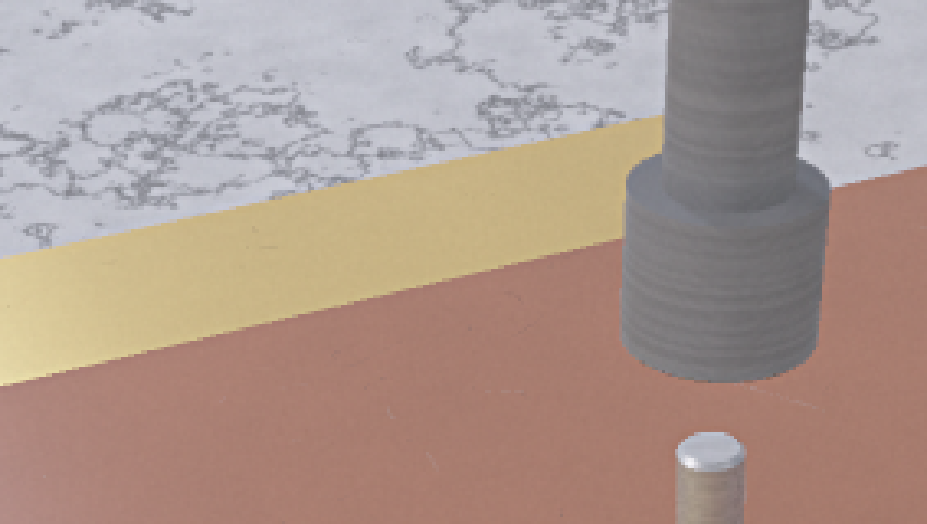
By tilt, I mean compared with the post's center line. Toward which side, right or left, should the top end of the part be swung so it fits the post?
left

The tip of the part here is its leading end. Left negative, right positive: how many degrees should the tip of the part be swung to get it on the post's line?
2°

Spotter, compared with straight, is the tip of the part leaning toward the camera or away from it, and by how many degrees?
Toward the camera, 4°

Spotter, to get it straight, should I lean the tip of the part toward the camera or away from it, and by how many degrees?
Away from the camera, 4°

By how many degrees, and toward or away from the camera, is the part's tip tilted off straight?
4 degrees, toward the camera.

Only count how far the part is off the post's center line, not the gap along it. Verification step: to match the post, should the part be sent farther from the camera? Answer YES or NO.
YES

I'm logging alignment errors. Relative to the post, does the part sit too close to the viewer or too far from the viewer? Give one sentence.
It sits too close to the viewer.
